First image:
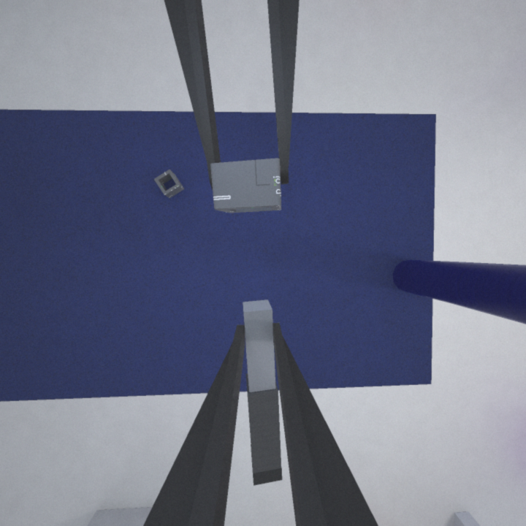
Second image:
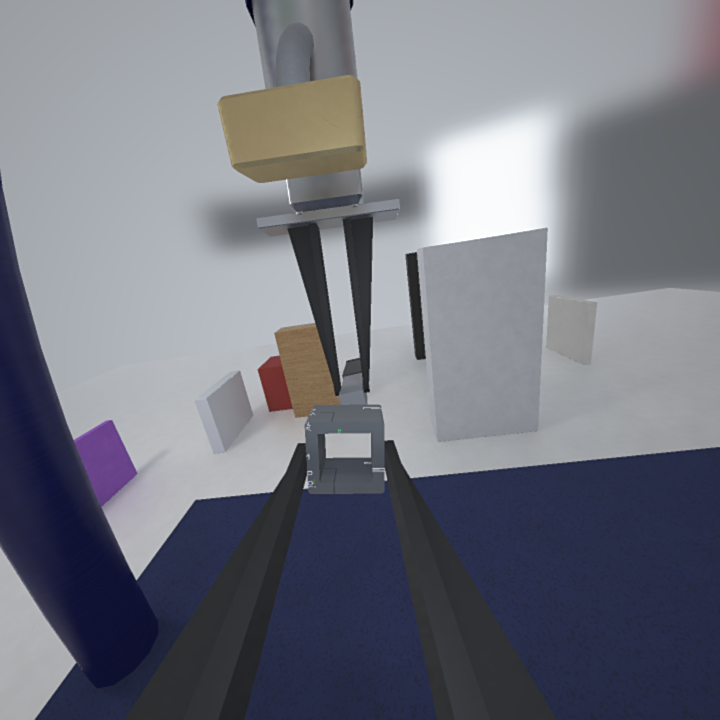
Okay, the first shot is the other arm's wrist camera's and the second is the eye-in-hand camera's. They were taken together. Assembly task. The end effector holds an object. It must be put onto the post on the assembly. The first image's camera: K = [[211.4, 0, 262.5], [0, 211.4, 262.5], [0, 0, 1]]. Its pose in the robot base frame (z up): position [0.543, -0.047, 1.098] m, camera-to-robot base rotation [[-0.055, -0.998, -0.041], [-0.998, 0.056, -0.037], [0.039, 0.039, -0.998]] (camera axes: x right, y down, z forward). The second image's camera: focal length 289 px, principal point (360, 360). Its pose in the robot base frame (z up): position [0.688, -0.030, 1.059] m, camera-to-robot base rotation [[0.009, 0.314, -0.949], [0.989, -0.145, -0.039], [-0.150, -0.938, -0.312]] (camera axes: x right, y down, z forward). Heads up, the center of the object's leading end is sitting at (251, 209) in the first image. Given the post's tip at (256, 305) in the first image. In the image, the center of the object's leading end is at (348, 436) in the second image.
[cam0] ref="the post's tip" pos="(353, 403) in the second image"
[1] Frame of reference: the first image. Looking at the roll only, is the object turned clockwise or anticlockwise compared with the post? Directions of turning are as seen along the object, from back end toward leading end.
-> Clockwise

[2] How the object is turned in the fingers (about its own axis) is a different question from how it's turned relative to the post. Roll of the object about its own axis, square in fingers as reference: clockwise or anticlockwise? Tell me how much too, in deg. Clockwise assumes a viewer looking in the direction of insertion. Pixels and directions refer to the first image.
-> 0°

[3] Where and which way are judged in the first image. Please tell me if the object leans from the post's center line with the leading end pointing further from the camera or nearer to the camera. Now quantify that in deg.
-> 0°

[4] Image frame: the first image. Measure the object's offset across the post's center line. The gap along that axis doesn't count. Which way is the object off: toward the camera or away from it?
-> Toward the camera, 3.2 mm.
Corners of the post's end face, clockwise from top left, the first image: (242, 302), (267, 299), (272, 309), (243, 312)
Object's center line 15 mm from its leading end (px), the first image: (249, 180)
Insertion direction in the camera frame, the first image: [0.05, 0.98, 0.18]
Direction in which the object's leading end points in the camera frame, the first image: [0.05, 0.98, 0.18]
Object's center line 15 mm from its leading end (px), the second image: (346, 451)
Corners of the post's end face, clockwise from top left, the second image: (338, 395), (362, 389), (367, 412), (344, 417)
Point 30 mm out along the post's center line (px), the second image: (351, 421)
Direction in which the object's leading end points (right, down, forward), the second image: [0.01, -0.18, 0.98]
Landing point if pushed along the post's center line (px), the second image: (352, 399)
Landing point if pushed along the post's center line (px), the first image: (257, 307)

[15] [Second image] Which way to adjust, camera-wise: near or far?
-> Far.

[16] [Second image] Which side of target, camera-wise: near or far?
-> Near.
